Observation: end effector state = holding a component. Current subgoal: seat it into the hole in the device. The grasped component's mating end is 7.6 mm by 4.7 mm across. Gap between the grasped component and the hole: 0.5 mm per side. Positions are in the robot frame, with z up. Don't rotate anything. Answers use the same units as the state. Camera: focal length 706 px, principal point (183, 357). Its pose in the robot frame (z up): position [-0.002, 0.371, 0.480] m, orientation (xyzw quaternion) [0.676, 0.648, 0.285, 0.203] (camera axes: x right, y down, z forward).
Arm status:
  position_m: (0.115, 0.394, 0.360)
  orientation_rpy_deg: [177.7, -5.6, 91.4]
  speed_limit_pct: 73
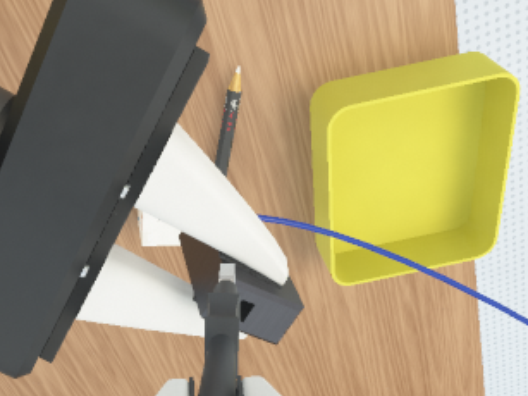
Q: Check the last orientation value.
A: [177.7, -5.6, 91.4]
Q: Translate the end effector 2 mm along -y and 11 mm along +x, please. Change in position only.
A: (0.011, -0.002, 0.000)
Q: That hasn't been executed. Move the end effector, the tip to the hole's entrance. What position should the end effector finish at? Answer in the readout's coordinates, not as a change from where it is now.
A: (0.138, 0.402, 0.350)
